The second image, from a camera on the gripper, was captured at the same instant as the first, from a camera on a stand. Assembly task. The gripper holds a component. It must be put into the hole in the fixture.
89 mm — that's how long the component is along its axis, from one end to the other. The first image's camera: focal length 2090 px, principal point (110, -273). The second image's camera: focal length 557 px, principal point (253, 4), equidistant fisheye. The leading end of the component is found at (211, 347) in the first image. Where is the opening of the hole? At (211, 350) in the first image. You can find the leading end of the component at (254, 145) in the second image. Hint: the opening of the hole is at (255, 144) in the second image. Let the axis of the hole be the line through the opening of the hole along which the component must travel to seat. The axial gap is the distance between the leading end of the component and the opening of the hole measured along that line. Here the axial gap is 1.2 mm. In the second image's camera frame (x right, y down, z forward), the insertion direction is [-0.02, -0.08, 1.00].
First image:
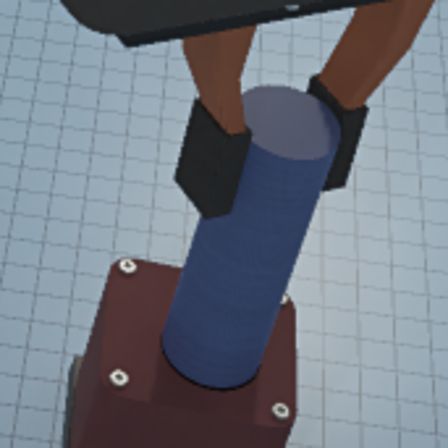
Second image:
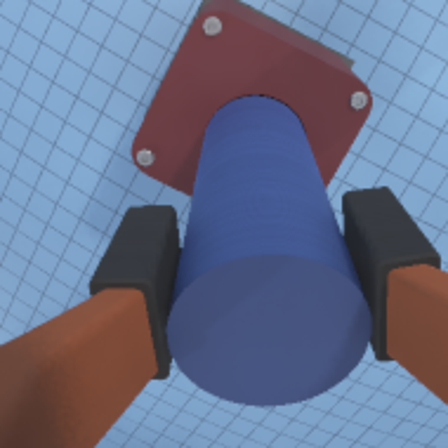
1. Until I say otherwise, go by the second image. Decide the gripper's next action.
It's lined up and straight, so slide it straight in.
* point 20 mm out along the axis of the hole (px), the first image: (227, 302)
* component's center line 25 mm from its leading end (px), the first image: (231, 287)
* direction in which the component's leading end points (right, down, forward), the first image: [-0.21, 0.84, 0.50]
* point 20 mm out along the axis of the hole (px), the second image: (257, 168)
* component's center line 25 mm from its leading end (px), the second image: (257, 177)
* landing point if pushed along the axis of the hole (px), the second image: (254, 143)
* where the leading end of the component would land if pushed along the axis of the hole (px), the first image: (210, 349)
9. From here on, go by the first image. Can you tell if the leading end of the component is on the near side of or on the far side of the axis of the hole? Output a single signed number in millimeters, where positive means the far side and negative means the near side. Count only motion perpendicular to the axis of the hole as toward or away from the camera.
0
